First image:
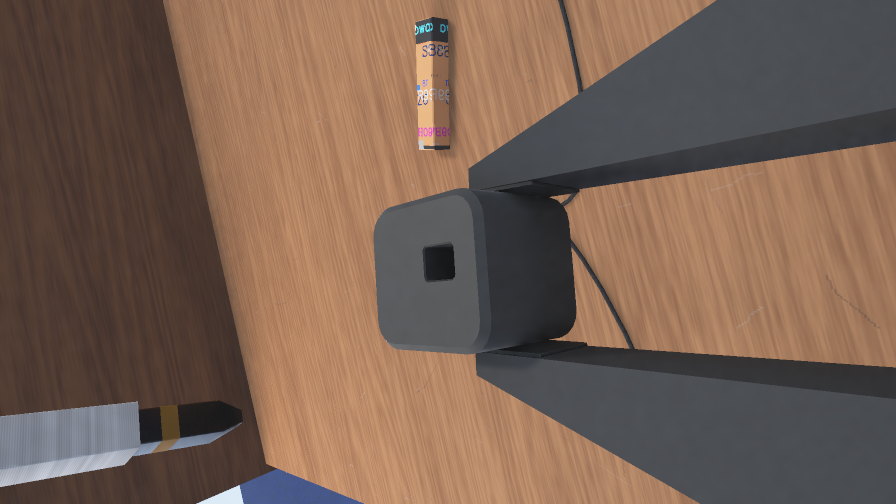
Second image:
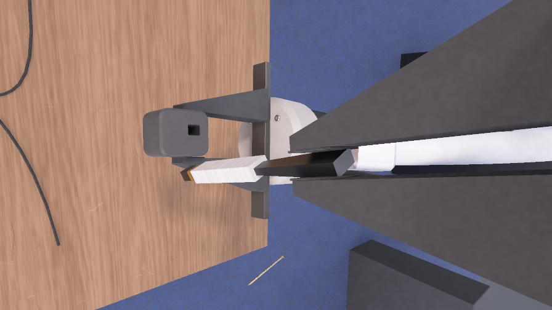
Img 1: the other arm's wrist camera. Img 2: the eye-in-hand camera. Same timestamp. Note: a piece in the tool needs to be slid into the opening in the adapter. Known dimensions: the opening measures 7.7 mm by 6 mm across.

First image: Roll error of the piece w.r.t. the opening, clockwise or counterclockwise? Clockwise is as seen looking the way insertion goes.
Counterclockwise
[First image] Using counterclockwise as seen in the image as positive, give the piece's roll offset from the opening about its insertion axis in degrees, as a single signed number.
25.6
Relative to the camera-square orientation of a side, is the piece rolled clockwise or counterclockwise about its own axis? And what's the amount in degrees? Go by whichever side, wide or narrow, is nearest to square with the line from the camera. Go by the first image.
Counterclockwise, 15.0°
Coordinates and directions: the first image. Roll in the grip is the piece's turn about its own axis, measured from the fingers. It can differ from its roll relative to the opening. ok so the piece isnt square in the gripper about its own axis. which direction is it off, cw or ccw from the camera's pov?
ccw
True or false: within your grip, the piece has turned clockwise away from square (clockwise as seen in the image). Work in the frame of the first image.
False
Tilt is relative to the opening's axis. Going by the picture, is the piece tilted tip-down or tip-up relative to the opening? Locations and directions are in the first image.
tip-down
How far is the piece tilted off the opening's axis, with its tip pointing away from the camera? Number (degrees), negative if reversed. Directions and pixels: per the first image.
2.2
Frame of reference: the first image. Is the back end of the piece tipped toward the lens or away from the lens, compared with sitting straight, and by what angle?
Toward the lens, 2.2°
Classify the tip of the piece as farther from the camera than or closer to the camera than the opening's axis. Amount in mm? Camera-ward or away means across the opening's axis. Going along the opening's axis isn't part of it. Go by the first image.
Farther, 23 mm
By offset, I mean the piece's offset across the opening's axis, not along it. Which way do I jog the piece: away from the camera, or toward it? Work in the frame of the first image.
toward
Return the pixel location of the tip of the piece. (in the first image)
(239, 418)
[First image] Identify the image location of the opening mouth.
(438, 262)
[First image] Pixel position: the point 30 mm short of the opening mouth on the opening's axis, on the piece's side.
(267, 266)
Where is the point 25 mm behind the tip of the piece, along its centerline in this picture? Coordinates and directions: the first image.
(48, 445)
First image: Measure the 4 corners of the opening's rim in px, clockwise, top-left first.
(423, 247), (452, 242), (454, 278), (425, 281)
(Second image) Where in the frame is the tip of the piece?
(183, 173)
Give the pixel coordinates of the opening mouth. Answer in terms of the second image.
(194, 130)
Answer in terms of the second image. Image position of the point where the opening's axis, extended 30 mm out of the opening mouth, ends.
(223, 126)
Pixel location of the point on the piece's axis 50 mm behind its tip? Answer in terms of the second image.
(251, 168)
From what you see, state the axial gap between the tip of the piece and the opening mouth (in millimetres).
27 mm
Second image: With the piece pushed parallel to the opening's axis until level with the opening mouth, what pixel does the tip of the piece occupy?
(159, 171)
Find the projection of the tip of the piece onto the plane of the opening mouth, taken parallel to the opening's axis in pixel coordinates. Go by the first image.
(376, 389)
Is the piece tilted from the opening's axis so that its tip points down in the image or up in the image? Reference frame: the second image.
Down
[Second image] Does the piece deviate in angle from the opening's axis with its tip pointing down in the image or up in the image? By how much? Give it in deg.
Down, 4.2°
